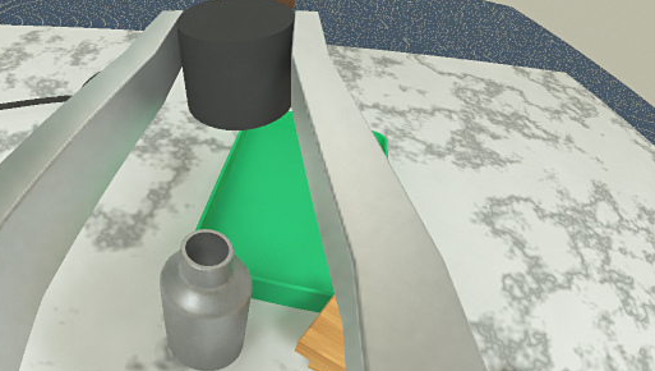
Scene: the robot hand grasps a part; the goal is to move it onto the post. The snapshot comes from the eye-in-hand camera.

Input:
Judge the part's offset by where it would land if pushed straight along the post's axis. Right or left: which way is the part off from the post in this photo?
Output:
It's off to the right.
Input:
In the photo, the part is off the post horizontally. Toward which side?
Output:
The right side
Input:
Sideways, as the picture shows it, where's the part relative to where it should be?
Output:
Too far right
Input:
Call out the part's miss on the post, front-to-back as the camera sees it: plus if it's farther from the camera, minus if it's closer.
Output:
-19.5 mm
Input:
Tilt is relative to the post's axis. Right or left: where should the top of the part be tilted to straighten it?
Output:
right
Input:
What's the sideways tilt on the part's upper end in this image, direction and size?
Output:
Left, 10°
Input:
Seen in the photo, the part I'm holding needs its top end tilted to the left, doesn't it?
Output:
No
